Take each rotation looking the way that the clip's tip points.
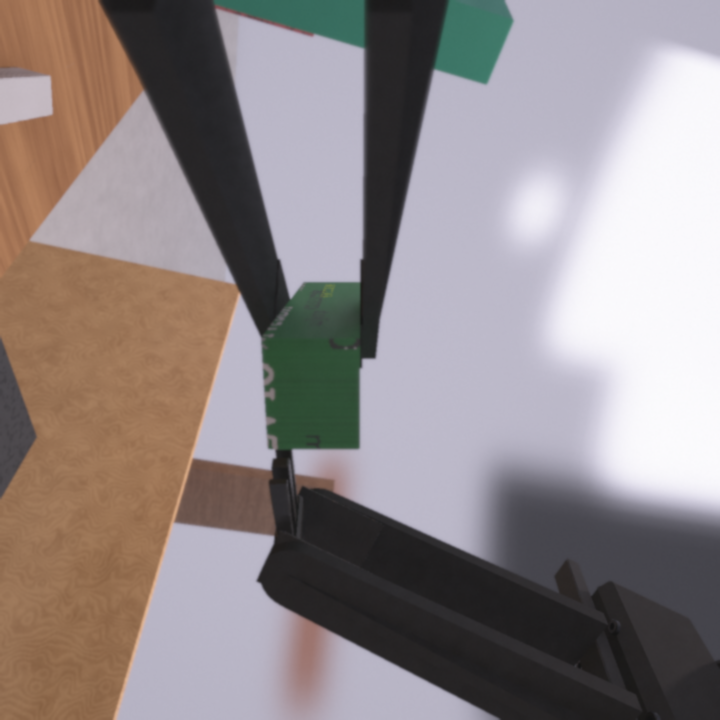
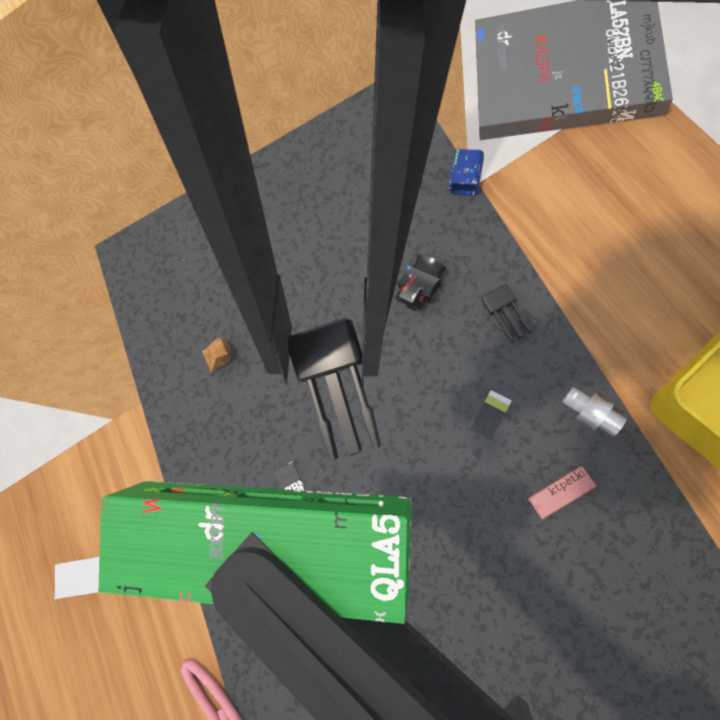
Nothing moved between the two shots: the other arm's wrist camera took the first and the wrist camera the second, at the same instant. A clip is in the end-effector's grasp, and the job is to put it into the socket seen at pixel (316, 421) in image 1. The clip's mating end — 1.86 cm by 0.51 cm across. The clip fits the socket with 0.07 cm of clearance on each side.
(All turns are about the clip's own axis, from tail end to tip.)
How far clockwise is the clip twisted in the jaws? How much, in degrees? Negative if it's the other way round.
+11
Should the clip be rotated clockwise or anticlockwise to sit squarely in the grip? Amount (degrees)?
11° anticlockwise
